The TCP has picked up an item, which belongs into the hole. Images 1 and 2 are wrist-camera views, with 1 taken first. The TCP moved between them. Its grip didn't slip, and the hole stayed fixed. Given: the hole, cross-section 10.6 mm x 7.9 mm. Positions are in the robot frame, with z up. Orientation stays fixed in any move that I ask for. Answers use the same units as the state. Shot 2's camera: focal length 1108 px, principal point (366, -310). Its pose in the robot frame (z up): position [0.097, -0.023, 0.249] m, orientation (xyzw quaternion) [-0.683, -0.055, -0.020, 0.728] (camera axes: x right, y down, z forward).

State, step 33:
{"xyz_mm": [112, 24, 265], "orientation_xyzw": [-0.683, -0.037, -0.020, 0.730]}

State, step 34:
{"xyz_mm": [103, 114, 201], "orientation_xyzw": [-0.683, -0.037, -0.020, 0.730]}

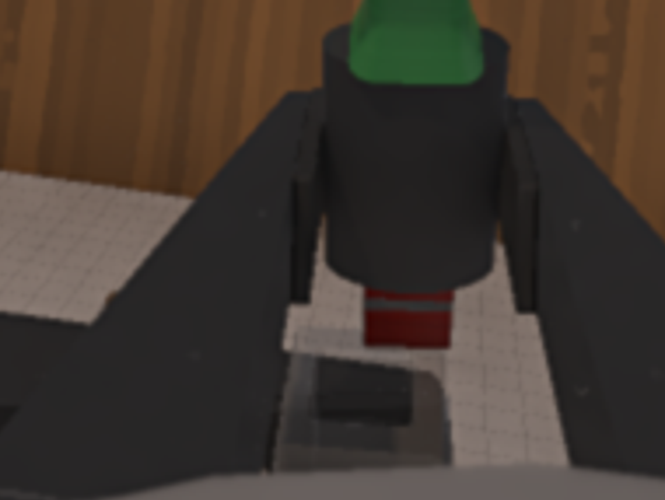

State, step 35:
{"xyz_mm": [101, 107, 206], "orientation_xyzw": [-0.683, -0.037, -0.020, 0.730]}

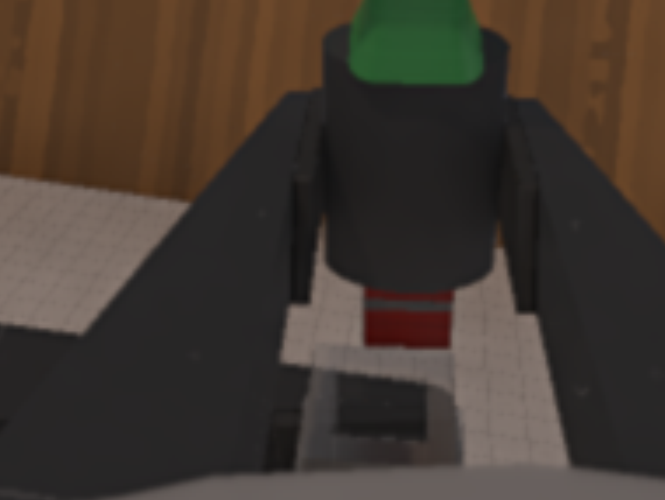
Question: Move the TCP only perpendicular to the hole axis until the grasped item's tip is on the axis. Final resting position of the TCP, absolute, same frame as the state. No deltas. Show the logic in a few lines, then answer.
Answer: Now at [101, 107, 206]
Move by [-2, -4, -2]
x: 101 - 2 = 99
y: 107 - 4 = 103
z: 206 - 2 = 204
Answer: [99, 103, 204]

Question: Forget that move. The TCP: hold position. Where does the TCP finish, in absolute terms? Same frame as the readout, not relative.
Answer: [101, 107, 206]
